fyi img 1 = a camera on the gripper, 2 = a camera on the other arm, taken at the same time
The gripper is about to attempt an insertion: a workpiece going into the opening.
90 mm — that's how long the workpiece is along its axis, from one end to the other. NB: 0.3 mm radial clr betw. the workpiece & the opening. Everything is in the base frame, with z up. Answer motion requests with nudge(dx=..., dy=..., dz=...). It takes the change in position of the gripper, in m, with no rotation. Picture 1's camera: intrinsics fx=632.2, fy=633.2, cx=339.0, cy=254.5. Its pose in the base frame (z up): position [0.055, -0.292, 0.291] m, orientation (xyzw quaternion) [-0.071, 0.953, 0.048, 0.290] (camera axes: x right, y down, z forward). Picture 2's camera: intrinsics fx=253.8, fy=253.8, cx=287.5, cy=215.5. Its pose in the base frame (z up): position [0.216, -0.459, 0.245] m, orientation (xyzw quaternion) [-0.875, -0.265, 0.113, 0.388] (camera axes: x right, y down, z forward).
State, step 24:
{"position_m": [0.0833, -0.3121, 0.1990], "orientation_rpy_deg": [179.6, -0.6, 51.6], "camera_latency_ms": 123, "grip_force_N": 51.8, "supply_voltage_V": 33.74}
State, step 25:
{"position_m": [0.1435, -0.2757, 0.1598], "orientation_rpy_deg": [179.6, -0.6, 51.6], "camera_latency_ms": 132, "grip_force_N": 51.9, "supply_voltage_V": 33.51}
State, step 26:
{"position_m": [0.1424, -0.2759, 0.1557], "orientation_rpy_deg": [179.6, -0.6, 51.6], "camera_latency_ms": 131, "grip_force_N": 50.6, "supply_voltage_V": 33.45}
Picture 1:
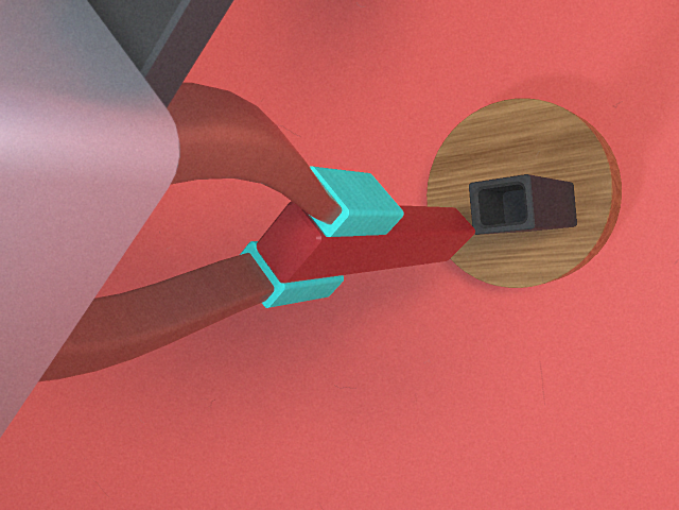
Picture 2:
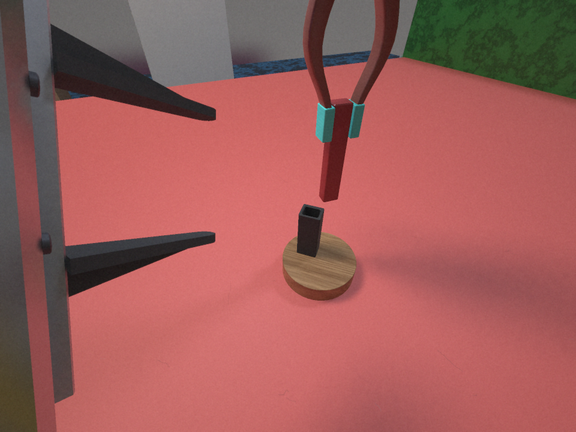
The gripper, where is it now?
[0.1424, -0.2759, 0.1557]
